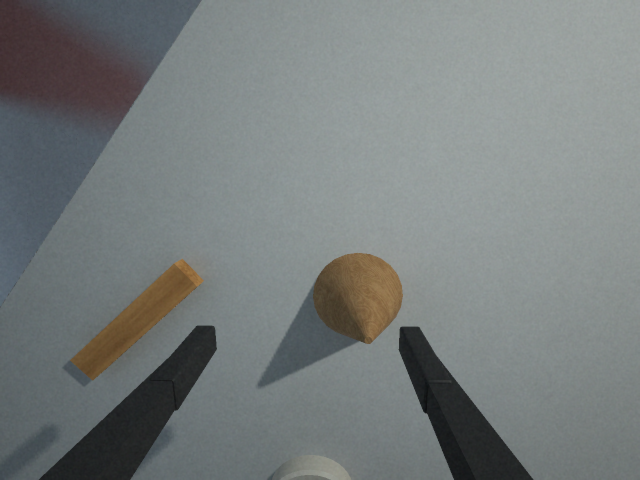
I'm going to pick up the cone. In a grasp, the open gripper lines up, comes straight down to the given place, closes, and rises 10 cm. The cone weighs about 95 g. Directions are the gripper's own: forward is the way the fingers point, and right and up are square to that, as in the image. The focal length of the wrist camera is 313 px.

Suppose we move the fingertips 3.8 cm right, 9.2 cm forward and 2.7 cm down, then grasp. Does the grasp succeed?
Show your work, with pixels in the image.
Open fingertips: [311, 309] and [421, 309]
Their height above the table: 5.7 cm
Way in: clear.
The fingers overlap it by 1.2 cm from their tips.
They meet a corner or a slope.
That's too steep for friction to hold.
Answer: No.
